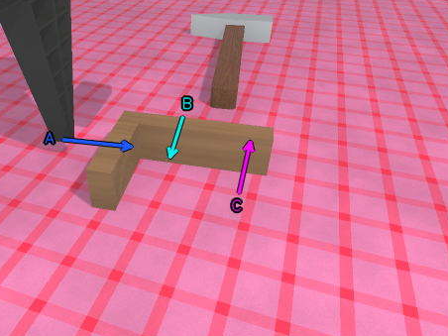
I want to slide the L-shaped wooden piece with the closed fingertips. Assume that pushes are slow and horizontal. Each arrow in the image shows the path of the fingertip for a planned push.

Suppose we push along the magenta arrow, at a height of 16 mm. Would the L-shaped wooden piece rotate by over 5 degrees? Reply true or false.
true
